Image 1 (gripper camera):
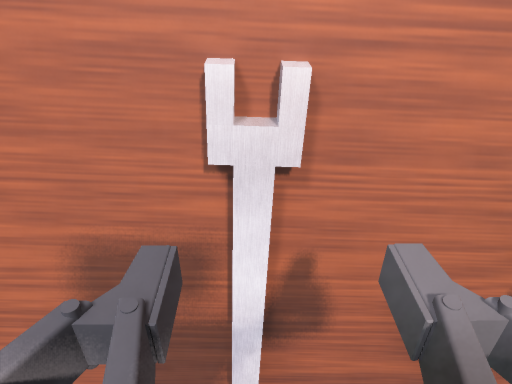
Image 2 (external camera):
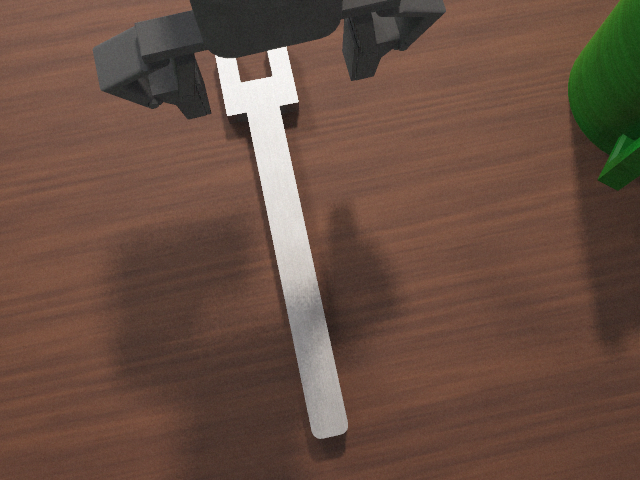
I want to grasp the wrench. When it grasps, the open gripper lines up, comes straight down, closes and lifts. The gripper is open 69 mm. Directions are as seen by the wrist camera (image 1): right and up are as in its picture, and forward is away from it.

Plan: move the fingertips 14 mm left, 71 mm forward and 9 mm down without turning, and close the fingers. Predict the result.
It's held firmly, and lifts cleanly.
